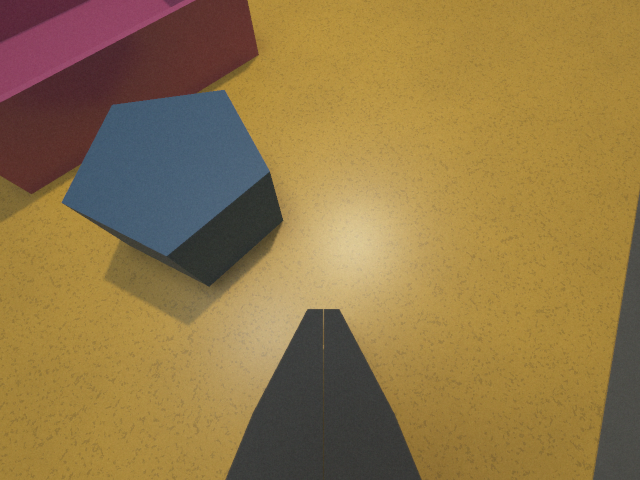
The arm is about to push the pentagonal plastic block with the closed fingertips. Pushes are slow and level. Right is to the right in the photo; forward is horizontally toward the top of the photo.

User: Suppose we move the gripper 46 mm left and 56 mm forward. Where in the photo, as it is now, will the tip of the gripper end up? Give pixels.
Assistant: [222, 195]

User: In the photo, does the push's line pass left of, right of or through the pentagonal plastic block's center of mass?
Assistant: Right of it

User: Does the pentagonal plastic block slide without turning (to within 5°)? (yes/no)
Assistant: no

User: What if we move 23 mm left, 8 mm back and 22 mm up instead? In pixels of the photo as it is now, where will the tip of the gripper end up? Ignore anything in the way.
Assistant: [251, 334]
